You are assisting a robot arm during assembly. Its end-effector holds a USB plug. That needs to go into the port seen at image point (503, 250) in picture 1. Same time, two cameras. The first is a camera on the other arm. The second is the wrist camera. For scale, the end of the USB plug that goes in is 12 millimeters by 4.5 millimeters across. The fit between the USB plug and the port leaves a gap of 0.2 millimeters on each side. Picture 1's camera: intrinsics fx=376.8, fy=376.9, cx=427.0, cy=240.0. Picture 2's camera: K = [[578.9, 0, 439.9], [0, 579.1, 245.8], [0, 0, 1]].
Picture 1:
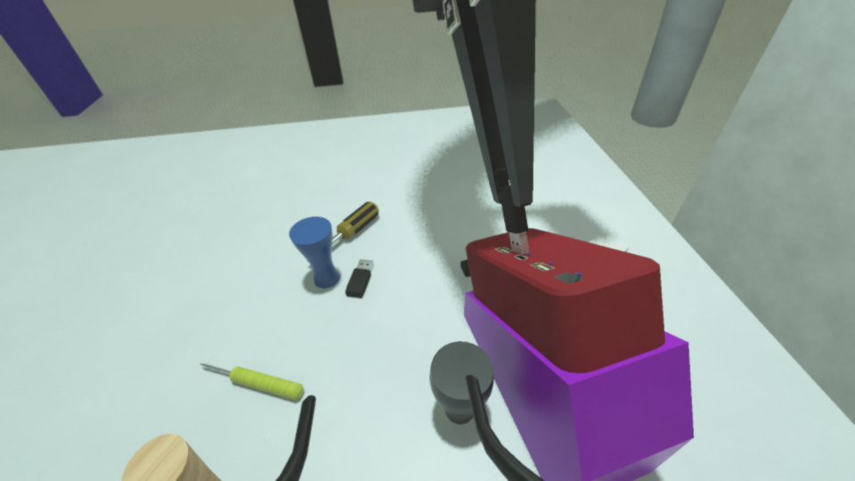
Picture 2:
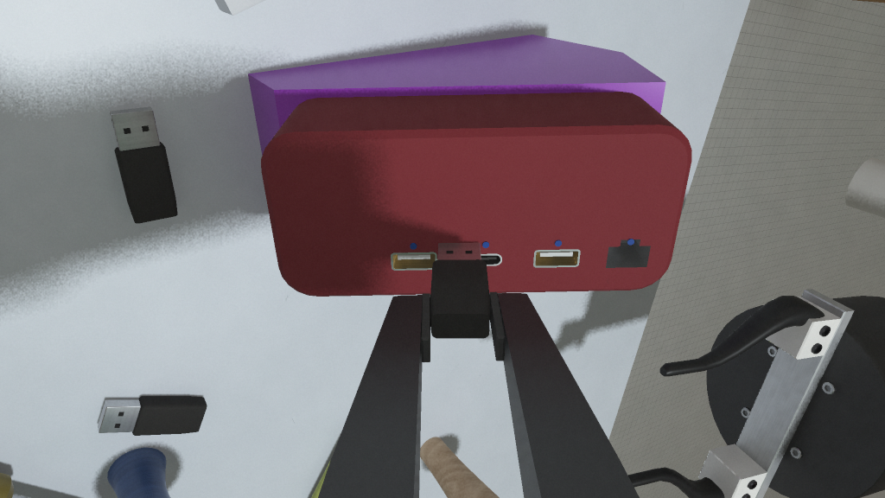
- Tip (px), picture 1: (520, 252)
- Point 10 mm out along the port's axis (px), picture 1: (501, 233)
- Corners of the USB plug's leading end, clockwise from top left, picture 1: (512, 251), (519, 249), (529, 253), (522, 255)
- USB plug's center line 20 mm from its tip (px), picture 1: (514, 216)
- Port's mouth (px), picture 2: (414, 261)
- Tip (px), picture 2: (459, 249)
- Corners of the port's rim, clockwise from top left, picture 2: (392, 254), (434, 253), (435, 268), (393, 268)
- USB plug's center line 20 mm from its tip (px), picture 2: (459, 287)
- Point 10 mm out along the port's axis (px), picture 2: (413, 279)
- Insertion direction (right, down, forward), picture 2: [-0.01, -0.49, 0.87]
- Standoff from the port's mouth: 0.3 mm
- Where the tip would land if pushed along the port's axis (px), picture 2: (459, 248)
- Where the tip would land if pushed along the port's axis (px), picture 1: (520, 252)
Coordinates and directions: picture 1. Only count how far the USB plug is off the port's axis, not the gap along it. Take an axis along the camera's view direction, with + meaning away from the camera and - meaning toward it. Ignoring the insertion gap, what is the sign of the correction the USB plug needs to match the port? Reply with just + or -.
+
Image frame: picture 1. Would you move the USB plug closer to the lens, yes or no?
No
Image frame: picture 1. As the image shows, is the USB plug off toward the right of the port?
Yes
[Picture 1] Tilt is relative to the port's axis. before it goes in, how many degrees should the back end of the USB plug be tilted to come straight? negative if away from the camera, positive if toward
+2°
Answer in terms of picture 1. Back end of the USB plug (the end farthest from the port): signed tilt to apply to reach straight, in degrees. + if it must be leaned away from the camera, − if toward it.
-2°
